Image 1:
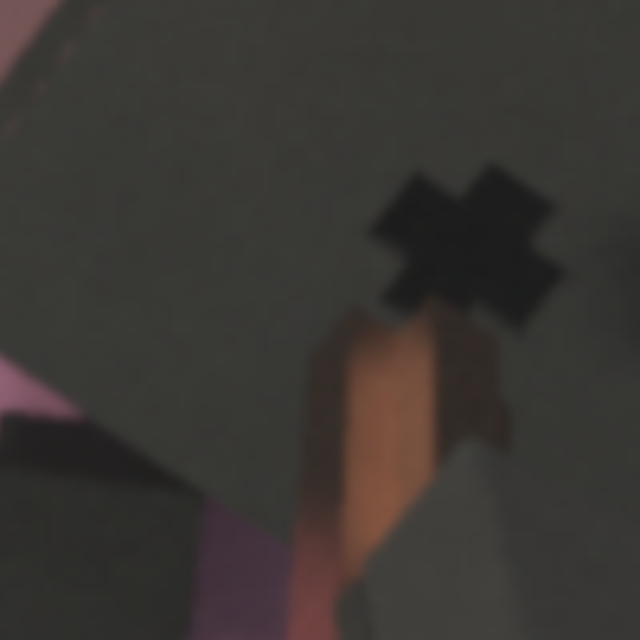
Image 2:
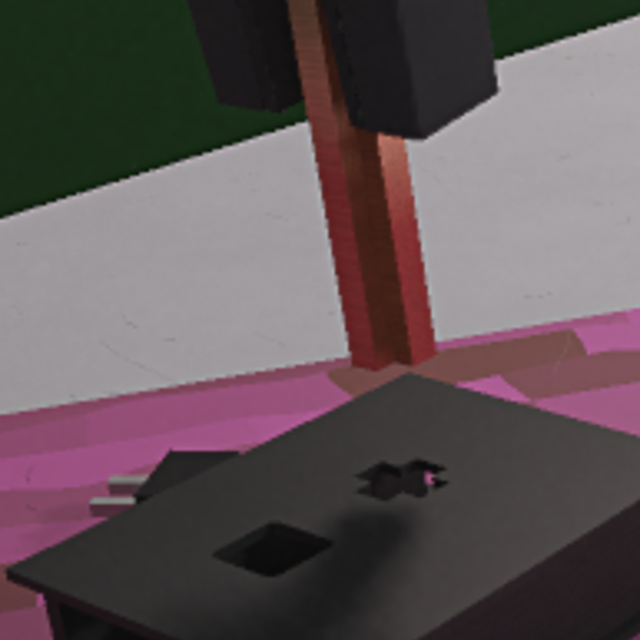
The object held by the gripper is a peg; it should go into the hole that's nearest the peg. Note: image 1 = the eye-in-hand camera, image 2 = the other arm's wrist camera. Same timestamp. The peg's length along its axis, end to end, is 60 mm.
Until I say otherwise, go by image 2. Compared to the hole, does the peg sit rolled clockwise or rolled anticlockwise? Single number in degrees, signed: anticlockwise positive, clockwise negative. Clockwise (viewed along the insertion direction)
0
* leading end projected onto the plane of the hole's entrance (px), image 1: x=412, y=251
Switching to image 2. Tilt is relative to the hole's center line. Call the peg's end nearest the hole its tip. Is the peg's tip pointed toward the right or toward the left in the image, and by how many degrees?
Toward the right, 3°
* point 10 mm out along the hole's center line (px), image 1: x=470, y=326
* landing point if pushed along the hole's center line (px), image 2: x=406, y=468
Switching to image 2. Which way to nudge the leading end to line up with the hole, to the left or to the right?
left
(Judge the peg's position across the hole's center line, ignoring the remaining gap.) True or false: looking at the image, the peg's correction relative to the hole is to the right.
False
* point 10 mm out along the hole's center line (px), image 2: x=394, y=415
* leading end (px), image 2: x=393, y=353
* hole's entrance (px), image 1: x=469, y=255
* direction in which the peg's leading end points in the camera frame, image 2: [0.08, 0.84, 0.54]
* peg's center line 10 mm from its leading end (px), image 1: x=407, y=473
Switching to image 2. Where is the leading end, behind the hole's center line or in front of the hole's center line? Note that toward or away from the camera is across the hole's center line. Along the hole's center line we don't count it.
behind
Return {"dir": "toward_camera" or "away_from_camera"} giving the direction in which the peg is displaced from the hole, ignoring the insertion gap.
{"dir": "away_from_camera"}
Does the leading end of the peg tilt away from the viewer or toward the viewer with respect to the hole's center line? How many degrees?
0 degrees
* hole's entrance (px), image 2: x=401, y=479
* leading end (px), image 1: x=408, y=381
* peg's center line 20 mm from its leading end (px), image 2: x=371, y=215
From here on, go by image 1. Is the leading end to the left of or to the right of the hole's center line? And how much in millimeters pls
left, 4 mm
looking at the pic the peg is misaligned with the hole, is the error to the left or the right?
to the left
